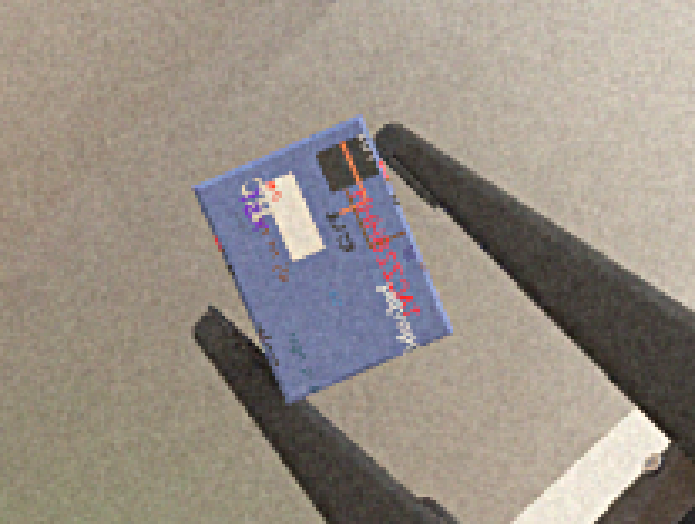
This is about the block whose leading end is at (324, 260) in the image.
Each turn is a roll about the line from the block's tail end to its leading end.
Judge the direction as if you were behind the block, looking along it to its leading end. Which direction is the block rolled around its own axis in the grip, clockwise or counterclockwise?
Counterclockwise
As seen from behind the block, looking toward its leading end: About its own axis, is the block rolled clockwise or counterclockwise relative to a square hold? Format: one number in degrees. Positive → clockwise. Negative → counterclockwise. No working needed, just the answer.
-22.7
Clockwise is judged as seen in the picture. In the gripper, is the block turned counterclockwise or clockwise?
Clockwise
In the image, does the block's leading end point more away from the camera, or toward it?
Toward
